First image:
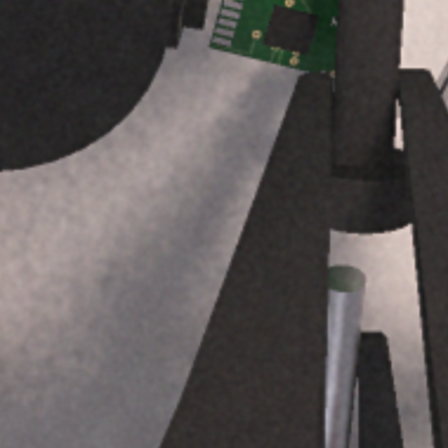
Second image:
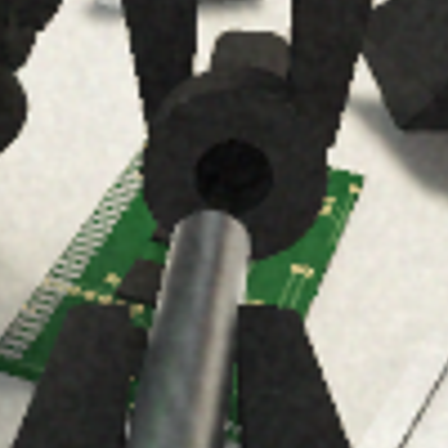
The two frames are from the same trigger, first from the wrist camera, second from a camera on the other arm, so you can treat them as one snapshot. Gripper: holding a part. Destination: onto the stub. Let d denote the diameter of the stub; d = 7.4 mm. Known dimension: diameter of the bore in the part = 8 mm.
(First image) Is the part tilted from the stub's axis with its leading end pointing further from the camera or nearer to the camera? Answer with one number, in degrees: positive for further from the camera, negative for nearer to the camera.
-8
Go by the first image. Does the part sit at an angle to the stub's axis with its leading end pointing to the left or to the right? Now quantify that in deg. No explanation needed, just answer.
right, 2 degrees
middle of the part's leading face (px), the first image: (358, 209)
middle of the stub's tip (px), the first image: (344, 278)
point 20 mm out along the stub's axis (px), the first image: (355, 165)
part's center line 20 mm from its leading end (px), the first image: (366, 85)
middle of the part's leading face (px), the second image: (233, 177)
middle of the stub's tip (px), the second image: (211, 245)
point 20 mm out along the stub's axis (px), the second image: (228, 149)
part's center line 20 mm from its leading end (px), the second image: (241, 118)
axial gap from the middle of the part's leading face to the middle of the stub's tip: 12.7 mm
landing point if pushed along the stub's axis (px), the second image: (223, 241)
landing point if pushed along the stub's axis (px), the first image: (351, 281)
